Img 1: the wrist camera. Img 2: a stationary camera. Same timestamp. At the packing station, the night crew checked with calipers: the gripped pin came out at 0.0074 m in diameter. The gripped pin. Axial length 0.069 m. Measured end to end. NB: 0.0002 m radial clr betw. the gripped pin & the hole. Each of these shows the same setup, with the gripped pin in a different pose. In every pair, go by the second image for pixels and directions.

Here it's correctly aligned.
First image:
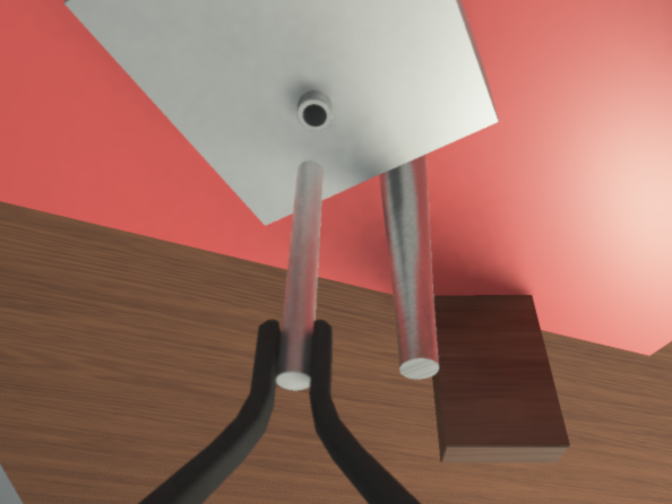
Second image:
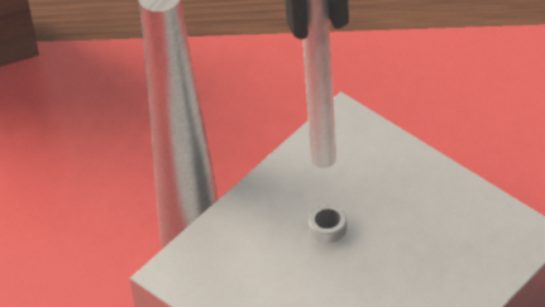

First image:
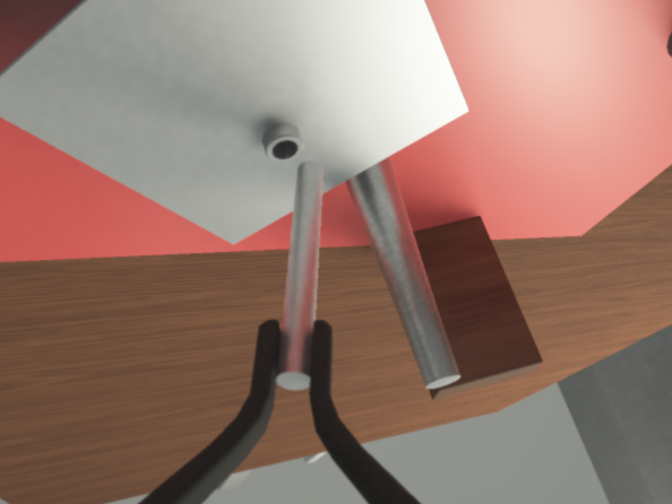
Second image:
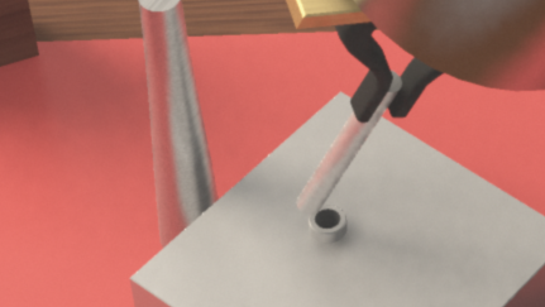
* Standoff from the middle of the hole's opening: 8.5 mm

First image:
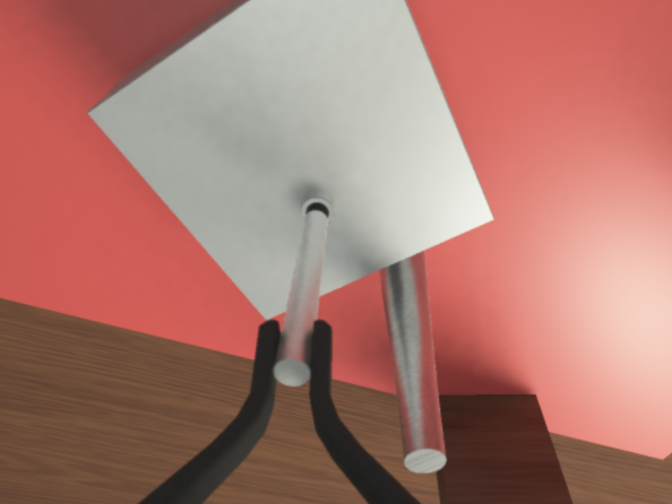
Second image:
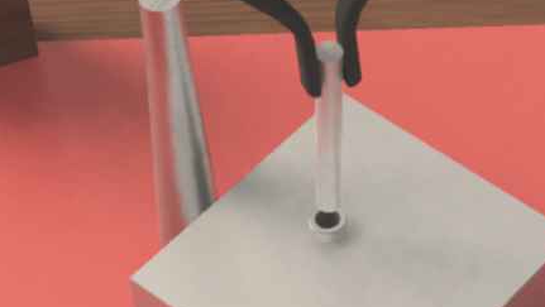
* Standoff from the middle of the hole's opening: 12.1 mm
